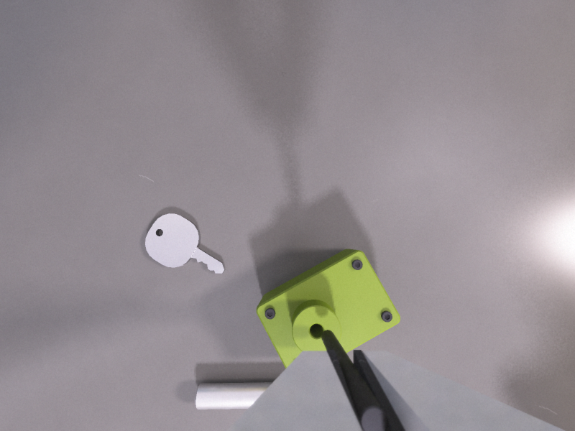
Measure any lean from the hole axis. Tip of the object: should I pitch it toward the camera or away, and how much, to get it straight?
Toward, 4°

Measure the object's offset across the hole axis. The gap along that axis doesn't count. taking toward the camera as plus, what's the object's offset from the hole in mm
-1 mm

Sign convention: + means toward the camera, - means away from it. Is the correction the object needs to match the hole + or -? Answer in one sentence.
The correction is +.

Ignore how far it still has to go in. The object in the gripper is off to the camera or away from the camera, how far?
Away from the camera, 1 mm.

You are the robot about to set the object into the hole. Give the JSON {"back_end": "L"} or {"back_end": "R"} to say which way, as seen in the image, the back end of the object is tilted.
{"back_end": "R"}

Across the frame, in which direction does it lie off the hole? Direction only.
right

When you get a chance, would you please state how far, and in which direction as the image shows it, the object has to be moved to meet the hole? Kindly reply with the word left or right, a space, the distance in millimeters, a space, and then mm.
left 3 mm
